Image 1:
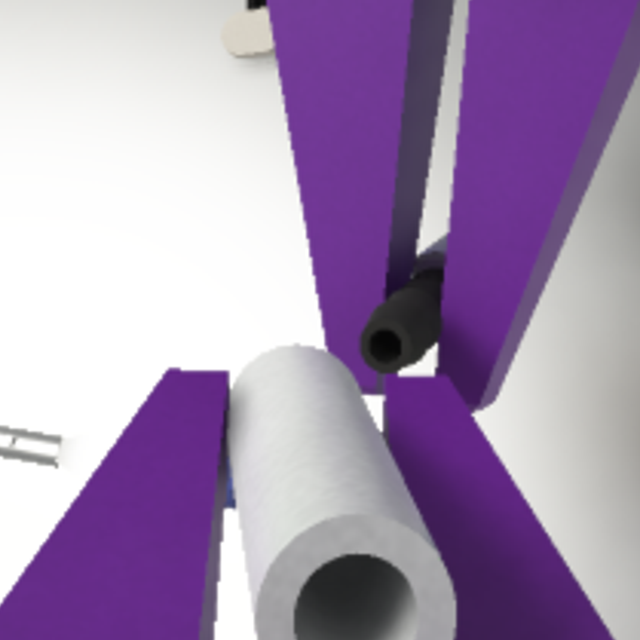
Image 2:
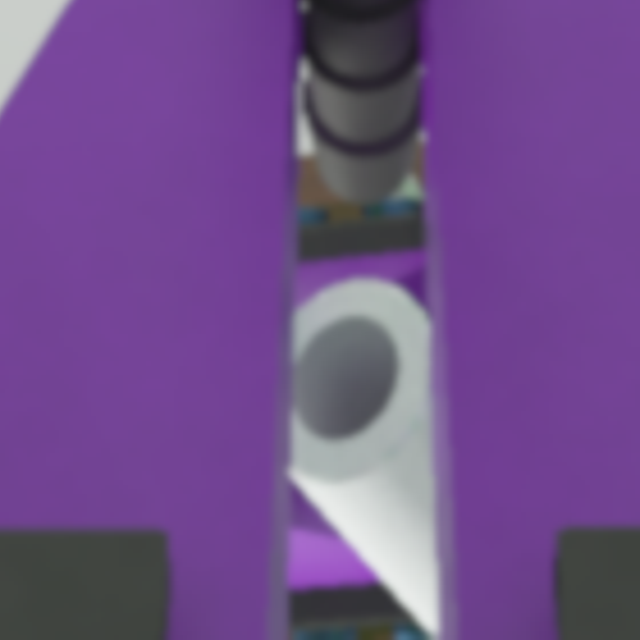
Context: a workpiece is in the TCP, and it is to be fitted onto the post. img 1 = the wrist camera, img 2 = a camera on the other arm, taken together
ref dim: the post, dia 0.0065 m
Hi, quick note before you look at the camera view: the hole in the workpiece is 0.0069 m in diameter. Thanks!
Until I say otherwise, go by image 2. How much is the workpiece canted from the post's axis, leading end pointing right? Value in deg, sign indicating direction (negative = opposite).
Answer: -22
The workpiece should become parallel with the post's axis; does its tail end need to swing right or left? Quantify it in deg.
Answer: Left, 22 degrees
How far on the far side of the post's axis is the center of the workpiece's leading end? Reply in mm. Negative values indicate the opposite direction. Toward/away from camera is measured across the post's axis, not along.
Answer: 0.3
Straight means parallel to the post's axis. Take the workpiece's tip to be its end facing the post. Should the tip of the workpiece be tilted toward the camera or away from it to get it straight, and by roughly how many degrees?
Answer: Toward the camera, 2°
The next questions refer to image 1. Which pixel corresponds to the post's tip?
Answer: [385, 346]
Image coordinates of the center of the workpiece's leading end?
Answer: [293, 413]
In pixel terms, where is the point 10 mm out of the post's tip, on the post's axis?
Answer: [357, 371]
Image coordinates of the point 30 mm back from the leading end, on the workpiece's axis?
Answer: [336, 555]
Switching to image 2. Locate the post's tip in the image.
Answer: [365, 155]
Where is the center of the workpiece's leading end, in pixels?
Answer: [344, 376]
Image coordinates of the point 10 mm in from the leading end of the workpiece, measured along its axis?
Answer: [410, 456]
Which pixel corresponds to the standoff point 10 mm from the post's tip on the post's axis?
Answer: [368, 255]
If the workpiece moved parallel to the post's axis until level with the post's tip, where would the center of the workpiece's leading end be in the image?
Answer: [336, 151]
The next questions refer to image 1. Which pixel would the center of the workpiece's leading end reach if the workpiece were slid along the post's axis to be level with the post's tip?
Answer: [369, 346]
